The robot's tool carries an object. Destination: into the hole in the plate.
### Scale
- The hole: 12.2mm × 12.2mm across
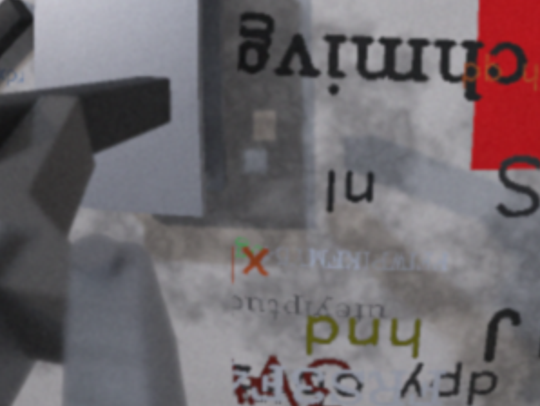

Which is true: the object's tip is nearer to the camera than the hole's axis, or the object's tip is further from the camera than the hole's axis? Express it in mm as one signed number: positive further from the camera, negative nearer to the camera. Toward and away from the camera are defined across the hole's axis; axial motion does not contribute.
-8

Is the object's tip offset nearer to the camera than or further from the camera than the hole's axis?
Nearer

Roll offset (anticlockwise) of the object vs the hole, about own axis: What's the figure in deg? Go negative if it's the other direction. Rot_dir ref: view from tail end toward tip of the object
0.0
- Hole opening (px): (151,97)
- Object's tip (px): (148,100)
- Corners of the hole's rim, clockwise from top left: (131,76), (170,76), (171,118), (132,117)
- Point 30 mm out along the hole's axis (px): (114,106)
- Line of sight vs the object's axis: 19.1°
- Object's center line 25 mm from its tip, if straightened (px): (112,110)
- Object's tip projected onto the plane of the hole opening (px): (177,92)
